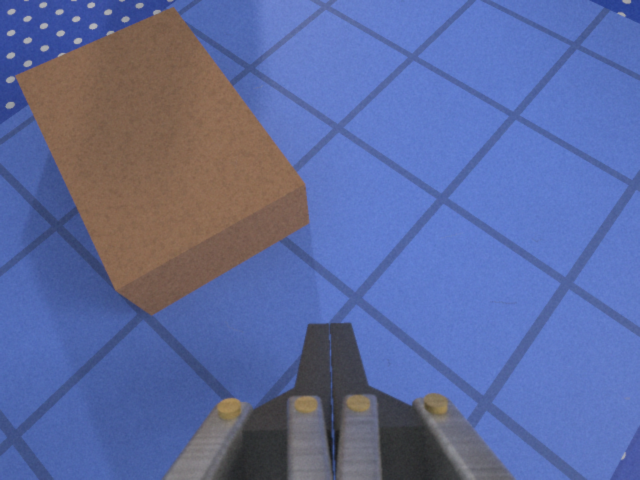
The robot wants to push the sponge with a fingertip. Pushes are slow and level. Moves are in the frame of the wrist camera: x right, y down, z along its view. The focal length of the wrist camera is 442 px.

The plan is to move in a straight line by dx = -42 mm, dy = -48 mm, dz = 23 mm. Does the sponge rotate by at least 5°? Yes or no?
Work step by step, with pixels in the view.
The push goes from [330, 360] to [206, 204].
In the view, it goes mostly up.
The center of mass is at [163, 149]. Projected to the push's height, it's at [157, 140].
The push's line passes through the center of mass.
Pushing up, through the center of mass, slides it with almost no turn.
Answer: No
